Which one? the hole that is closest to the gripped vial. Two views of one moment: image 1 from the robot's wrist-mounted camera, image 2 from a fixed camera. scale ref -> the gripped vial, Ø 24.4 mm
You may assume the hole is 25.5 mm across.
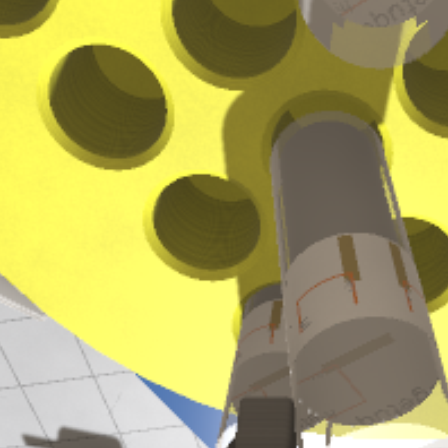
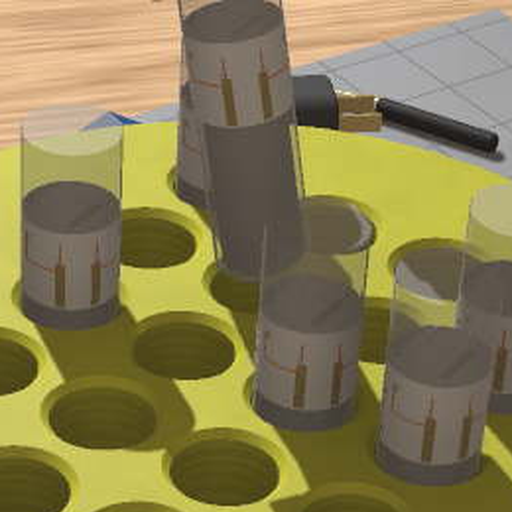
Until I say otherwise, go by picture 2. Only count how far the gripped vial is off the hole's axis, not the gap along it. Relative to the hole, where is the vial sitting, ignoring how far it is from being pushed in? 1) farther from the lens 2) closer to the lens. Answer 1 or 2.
2

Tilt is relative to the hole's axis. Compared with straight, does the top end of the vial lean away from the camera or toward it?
away

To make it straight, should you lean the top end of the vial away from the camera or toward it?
toward

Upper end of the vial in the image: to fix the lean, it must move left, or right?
right

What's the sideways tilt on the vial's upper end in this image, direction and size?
Left, 10°

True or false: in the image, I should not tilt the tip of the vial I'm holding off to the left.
False
